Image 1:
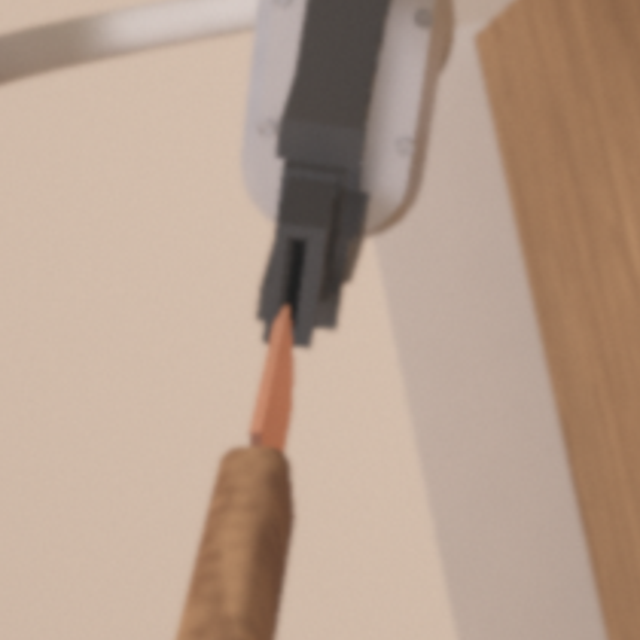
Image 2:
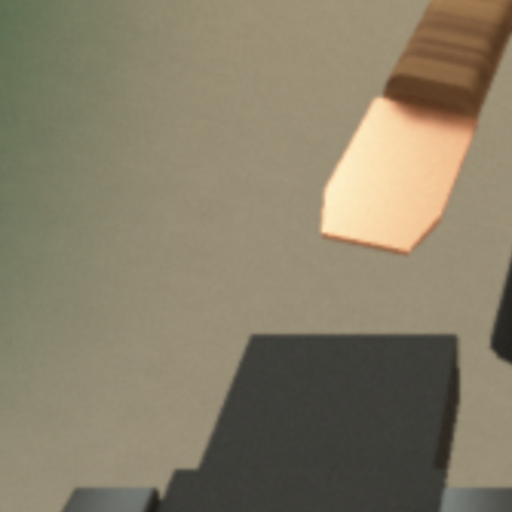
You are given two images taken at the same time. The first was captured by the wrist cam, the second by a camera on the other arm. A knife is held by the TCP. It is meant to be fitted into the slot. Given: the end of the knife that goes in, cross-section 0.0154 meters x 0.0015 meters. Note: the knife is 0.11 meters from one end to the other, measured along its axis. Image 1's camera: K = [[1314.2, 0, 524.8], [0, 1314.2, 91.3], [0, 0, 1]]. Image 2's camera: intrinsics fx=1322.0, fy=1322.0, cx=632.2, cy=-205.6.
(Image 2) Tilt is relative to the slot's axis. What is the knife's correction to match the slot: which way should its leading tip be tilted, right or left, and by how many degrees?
Right, 6 degrees
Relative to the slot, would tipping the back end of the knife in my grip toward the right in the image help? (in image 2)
No
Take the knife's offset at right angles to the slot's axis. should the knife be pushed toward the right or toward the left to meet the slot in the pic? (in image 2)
toward the right
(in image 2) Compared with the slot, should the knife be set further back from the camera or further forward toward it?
Further forward
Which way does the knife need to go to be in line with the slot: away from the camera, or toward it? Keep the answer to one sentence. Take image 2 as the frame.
It needs to go toward the camera.
